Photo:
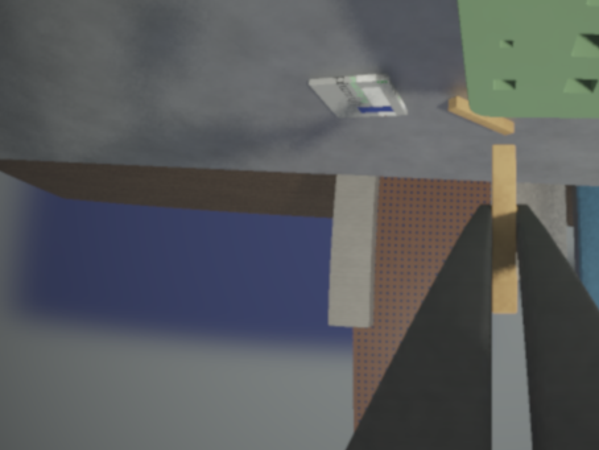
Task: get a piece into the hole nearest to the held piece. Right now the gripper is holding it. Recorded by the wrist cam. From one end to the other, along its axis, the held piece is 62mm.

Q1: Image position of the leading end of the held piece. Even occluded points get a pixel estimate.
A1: (503,147)
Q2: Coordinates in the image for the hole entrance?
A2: (504,84)
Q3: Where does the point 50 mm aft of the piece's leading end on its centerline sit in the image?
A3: (504,279)
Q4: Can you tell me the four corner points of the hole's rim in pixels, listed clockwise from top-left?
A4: (493,79), (516,79), (515,90), (493,89)
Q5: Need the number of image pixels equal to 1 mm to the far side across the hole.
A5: 1.1
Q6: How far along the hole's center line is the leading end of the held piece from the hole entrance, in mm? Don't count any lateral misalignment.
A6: 27.4 mm
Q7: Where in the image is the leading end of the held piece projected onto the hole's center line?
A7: (505,148)
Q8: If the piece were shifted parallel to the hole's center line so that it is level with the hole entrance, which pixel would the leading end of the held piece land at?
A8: (502,84)
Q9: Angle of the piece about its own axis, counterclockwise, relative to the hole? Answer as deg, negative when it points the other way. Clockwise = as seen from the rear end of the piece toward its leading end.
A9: 0
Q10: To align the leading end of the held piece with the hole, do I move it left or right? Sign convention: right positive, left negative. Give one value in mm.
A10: 0.7
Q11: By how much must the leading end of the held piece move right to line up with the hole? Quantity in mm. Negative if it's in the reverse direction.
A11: 0.7
